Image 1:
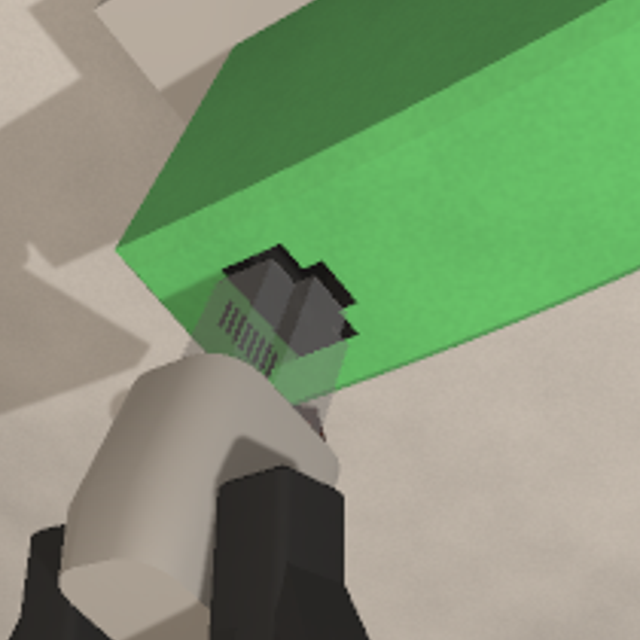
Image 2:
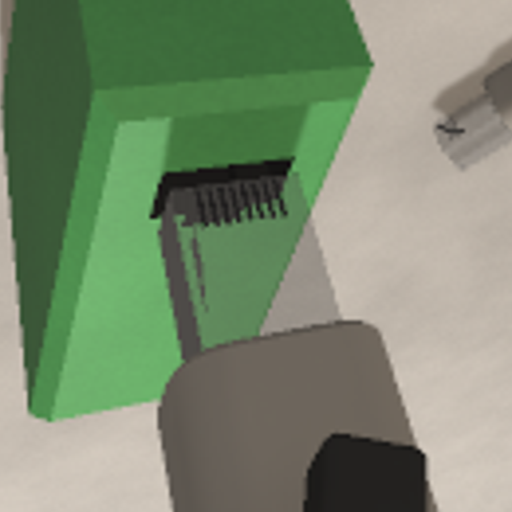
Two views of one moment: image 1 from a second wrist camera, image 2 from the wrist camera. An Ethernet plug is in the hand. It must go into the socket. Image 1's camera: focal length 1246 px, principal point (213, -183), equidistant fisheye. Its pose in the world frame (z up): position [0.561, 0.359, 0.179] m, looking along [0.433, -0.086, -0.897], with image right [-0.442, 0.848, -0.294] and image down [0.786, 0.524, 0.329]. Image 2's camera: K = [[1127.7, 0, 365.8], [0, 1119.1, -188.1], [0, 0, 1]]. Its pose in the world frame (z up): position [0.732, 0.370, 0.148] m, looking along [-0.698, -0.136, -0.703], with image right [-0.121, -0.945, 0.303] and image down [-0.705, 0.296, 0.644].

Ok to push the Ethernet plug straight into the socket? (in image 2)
Yes. It's lined up and straight, so push it straight in.
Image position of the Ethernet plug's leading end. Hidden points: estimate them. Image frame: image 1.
(283, 312)
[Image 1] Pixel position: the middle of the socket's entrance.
(290, 302)
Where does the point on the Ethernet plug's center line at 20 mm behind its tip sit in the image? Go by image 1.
(219, 472)
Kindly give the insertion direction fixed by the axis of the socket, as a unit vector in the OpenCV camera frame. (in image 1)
[0.29, -0.33, 0.90]
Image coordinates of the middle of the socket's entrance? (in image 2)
(222, 188)
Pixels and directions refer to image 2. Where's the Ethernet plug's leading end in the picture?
(227, 201)
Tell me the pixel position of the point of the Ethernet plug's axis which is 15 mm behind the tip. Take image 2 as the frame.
(268, 368)
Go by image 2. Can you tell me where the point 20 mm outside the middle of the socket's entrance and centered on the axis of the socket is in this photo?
(277, 414)
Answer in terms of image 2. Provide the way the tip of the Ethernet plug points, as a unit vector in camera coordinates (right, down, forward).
[-0.30, -0.64, 0.70]
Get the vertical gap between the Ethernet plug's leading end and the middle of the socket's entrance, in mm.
1.5
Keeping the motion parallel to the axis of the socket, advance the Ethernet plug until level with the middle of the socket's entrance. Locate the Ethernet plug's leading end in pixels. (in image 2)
(224, 186)
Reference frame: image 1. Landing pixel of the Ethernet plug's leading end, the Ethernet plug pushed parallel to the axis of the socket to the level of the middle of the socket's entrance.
(287, 302)
